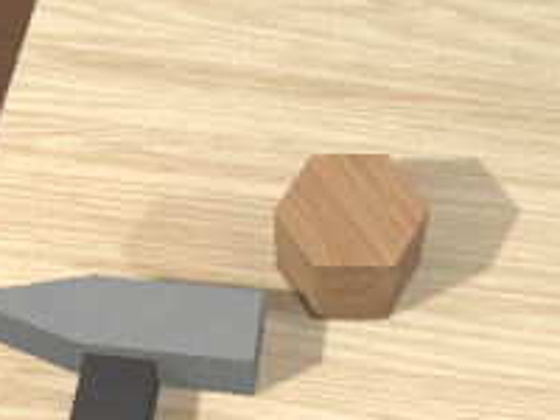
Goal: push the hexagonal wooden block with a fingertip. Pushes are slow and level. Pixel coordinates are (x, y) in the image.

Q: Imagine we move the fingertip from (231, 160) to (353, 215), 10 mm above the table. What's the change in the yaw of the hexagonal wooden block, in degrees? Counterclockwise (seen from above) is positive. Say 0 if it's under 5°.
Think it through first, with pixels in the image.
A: In the image, it goes mostly right.
The center of mass is at (349, 238). Projected to the push's height, it's at (348, 252).
The push's line passes above the center of mass.
Pushing right, above the center of mass, turns it clockwise.
Answer: -33
